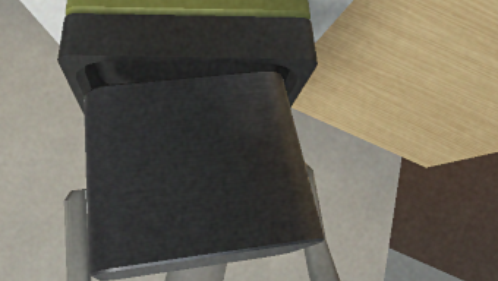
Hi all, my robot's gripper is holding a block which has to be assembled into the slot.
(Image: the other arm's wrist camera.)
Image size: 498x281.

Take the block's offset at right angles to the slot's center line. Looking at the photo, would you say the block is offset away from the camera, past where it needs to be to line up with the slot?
No

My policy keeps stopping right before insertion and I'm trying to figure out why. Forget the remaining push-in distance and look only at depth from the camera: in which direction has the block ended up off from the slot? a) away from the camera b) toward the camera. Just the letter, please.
b

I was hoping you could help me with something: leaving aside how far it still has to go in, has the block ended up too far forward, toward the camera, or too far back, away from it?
forward

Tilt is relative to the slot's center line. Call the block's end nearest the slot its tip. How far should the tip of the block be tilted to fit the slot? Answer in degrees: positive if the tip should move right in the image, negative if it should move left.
+8°

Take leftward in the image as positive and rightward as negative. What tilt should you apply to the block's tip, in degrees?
-8°

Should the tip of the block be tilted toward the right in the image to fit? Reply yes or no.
yes

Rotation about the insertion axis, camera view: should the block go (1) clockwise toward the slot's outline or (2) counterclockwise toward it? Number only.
2

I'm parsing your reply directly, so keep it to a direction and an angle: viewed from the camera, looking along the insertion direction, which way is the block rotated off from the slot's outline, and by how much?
clockwise 3°

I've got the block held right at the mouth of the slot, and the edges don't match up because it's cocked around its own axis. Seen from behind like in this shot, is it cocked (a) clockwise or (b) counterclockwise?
a

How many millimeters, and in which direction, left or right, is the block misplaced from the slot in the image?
1.0 mm, left
